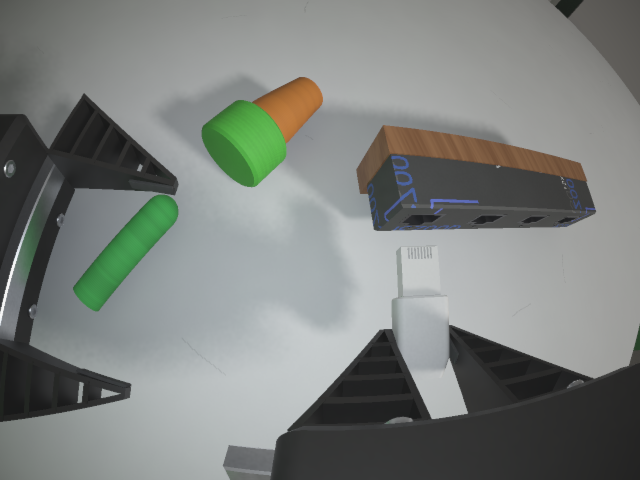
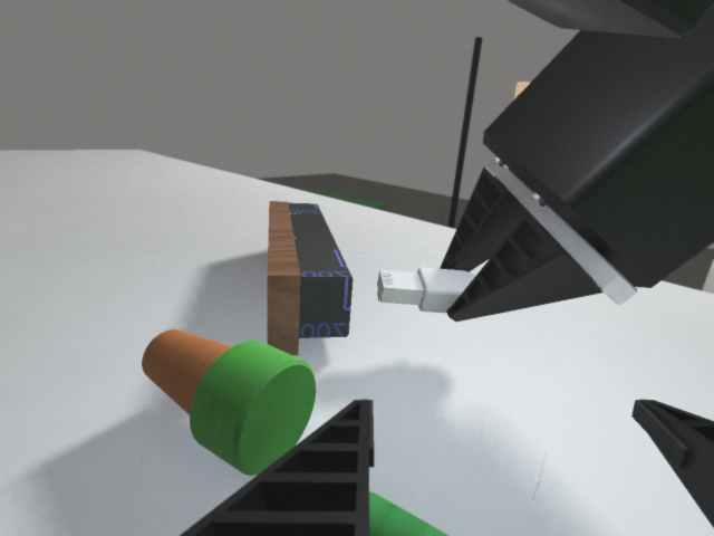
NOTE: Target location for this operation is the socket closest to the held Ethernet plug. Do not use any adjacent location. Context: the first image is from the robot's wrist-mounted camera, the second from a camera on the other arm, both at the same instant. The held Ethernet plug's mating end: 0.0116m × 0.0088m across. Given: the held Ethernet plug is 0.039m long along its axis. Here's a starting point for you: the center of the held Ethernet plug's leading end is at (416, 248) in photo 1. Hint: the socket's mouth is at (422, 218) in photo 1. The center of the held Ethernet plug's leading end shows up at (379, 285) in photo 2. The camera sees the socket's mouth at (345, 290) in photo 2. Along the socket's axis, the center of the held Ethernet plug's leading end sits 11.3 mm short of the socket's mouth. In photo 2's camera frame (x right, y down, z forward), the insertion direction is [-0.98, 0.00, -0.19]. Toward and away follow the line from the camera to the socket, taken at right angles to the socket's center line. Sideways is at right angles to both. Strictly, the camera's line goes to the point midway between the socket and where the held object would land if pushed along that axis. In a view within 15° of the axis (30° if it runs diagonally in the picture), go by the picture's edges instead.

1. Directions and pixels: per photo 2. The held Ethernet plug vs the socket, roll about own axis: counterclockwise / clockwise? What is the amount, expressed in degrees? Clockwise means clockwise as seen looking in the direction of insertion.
Counterclockwise, 12.8°
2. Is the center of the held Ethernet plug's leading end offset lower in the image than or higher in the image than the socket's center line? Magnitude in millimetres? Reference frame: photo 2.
Higher, 1.6 mm
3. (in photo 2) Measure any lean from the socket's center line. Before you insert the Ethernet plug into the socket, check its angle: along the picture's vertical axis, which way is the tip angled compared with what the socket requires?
Up
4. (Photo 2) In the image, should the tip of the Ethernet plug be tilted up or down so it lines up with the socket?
down
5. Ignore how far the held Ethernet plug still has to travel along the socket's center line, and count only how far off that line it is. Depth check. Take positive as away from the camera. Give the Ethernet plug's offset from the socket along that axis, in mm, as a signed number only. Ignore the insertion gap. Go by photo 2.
-8.5
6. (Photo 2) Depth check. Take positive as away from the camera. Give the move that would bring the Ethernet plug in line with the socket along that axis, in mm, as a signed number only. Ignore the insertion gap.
+8.5
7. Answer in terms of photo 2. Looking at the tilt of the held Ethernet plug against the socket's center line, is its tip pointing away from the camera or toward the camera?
Away
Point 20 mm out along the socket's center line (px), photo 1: (432, 276)
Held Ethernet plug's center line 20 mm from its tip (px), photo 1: (419, 313)
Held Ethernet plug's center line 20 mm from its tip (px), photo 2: (432, 289)
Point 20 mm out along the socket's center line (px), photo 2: (396, 289)
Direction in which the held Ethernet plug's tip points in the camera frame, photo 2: [-0.99, -0.08, -0.13]
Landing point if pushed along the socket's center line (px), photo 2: (349, 285)
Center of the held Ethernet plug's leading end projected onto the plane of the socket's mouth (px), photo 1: (410, 213)
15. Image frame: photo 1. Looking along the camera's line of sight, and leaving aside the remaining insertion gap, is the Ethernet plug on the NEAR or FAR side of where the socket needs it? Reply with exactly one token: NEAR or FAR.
NEAR
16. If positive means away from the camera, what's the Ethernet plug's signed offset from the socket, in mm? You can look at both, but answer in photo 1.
-7.9 mm
